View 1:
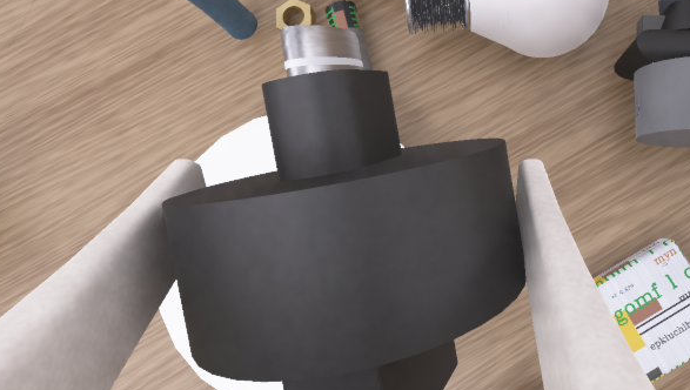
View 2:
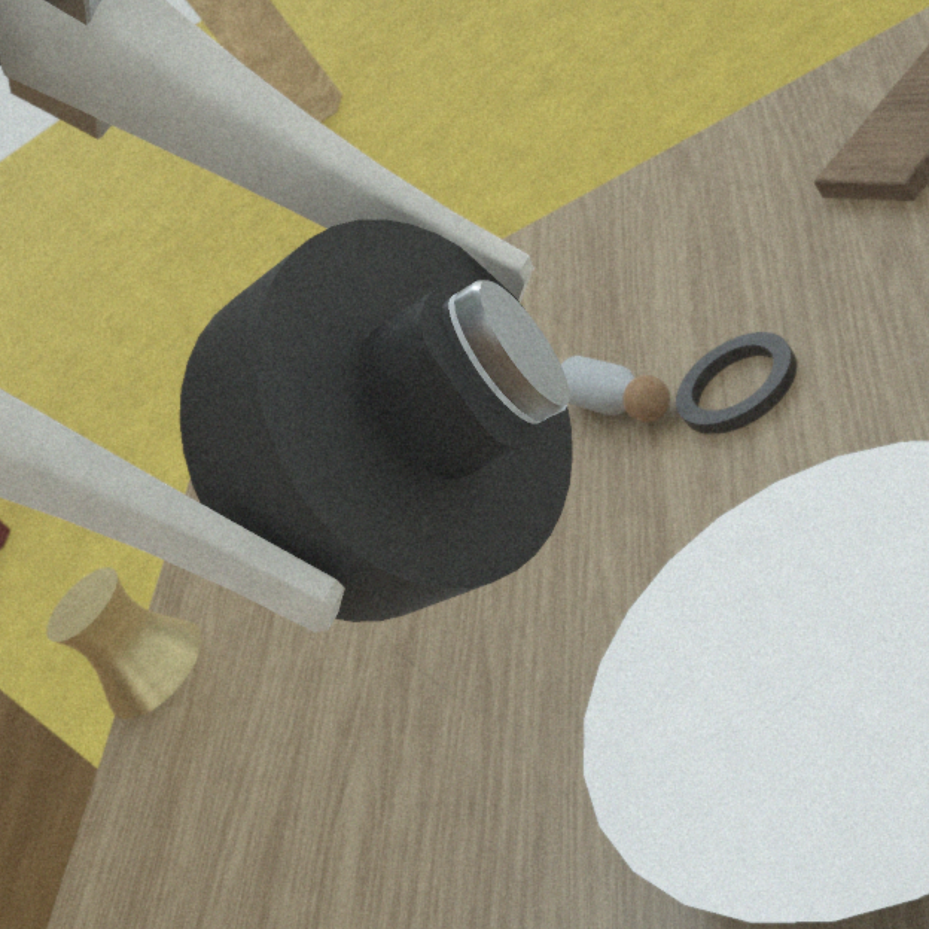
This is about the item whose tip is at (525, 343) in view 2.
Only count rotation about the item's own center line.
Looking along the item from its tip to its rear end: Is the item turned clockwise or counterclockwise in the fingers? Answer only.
clockwise
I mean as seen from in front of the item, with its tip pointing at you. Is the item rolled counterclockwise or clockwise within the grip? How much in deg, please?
18 degrees clockwise
